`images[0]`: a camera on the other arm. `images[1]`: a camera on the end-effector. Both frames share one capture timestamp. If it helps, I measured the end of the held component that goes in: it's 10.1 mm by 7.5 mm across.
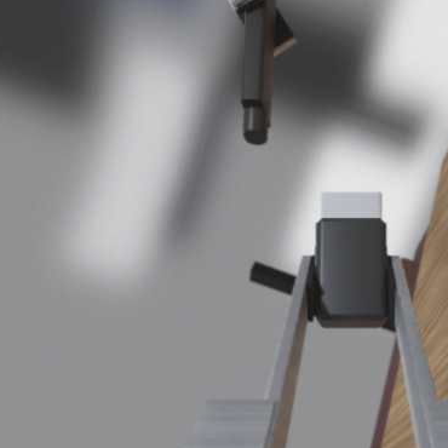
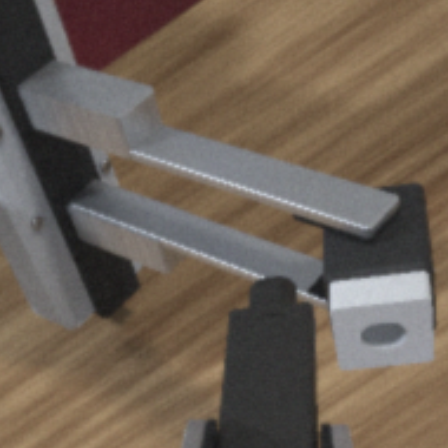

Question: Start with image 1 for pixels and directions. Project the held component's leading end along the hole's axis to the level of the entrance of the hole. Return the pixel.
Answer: (253,180)
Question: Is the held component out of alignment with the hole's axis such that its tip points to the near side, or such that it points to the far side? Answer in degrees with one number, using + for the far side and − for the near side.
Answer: 0
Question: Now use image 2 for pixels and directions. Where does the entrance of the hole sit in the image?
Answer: (383,336)
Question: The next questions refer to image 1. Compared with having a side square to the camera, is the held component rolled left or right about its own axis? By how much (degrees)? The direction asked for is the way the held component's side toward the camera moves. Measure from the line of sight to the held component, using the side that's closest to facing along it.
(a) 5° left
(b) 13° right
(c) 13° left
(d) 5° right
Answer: c
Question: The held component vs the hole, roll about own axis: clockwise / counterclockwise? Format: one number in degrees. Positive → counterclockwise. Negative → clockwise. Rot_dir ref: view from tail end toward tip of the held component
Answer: -1
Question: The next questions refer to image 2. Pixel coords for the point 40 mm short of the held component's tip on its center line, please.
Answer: (268,437)
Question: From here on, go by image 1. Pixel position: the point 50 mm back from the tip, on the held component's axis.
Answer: (261,7)
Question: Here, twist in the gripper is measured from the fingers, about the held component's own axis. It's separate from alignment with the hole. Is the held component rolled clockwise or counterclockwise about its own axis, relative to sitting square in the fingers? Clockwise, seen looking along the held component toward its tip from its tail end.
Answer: counterclockwise
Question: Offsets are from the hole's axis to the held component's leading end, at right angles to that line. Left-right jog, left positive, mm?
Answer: -33 mm
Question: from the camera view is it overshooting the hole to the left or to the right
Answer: to the left
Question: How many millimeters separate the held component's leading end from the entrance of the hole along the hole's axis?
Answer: 15 mm
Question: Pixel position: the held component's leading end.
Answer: (255,137)
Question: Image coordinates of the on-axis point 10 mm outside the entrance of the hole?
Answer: (351,178)
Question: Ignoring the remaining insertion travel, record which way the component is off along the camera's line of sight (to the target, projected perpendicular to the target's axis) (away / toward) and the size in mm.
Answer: Toward, 18 mm
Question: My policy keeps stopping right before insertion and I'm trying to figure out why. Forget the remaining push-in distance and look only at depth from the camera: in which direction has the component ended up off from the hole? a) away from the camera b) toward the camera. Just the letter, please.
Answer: b
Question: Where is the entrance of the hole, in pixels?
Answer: (351,204)
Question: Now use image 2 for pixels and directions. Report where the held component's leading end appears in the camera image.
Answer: (273,289)
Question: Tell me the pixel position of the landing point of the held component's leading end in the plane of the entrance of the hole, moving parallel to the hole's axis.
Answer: (275,244)
